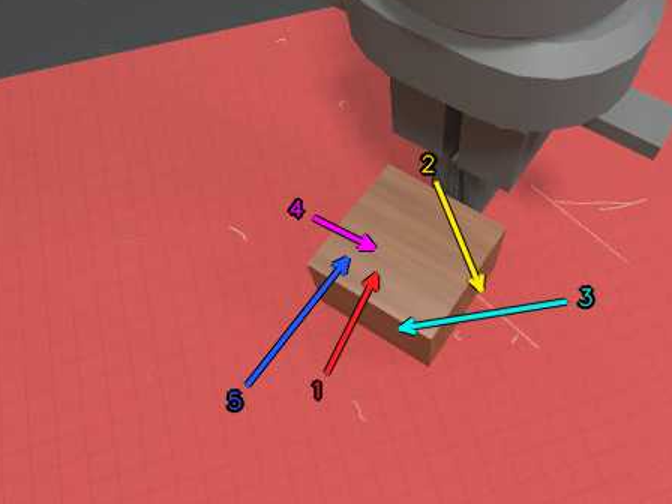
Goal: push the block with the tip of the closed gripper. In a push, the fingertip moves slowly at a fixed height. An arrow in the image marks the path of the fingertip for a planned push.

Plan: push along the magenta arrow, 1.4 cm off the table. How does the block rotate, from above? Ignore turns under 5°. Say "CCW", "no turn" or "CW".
no turn

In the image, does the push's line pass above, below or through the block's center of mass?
Through it

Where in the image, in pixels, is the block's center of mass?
(408, 266)

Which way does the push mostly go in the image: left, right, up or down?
right

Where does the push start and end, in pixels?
From (315, 218) to (373, 247)
